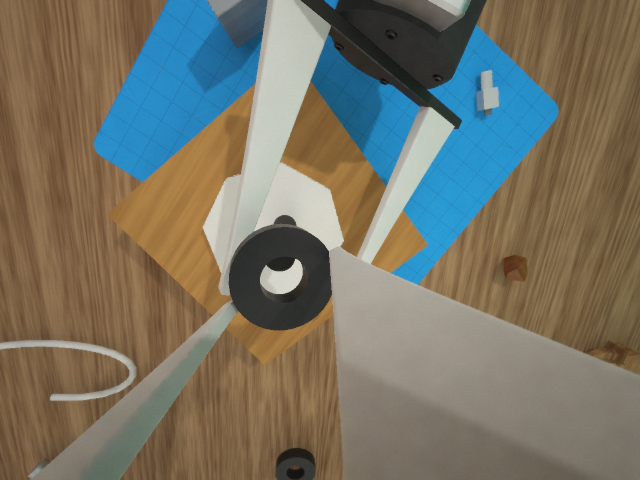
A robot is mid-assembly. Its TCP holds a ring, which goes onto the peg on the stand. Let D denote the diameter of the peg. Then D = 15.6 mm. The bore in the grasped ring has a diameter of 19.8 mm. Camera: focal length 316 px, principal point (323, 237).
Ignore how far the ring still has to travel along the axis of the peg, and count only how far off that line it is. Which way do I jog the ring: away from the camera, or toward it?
toward
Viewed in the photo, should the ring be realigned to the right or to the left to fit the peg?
Left
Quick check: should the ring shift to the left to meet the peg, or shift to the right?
It should shift to the left.
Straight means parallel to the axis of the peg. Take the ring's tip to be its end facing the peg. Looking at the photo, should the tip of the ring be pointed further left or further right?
It should be pointed further right.
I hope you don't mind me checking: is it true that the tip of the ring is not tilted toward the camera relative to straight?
Yes
